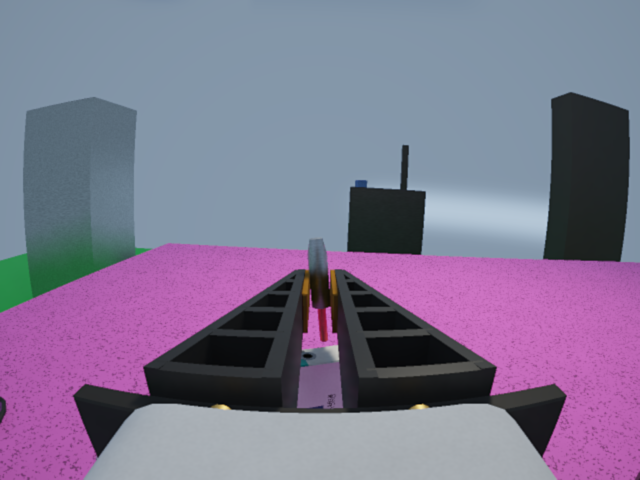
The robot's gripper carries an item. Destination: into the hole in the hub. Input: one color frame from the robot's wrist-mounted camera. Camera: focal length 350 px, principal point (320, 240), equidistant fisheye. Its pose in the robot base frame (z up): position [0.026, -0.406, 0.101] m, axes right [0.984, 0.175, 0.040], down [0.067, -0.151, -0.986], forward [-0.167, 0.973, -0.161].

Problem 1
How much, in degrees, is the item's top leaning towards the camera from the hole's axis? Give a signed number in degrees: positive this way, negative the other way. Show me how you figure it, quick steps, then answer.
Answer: Leading end at (324, 340)
30 mm back along its center line: (319, 281)
If it were straight, that would be at (327, 281)
The difference has a component of 0.5 px farther from the camera
At about 0.6 px/mm, that's 0.5 / 0.6 = 0.8 mm
Its top leans asin(0.8 / 30) = 2° that way, so its leading end points closer to the camera
Answer: -2

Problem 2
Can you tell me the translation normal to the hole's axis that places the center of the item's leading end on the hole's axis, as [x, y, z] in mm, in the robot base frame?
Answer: [-5.5, -12.4, 0.0]

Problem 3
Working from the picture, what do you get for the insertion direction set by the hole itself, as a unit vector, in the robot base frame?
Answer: [0.00, 0.00, -1.00]

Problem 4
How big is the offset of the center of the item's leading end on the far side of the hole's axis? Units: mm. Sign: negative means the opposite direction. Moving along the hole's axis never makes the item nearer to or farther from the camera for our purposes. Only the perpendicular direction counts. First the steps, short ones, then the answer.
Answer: Leading end at (324, 340), hole at (307, 356)
Gap along the axis ≈ 2.6 mm
Pushed straight in, it lands at (324, 345)
Its miss has a component of 10.9 px farther from the camera
Scale that way ≈ 0.96 px/mm
Offset = 10.9 / 0.96 = 11.4 mm
Answer: 11.4

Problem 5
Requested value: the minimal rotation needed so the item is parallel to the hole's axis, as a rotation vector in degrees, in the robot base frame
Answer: [1, 7, 0]

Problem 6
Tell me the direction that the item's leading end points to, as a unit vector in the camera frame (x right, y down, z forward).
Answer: [0.08, 0.99, 0.13]

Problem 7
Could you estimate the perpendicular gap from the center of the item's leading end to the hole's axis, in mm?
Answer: 13.6
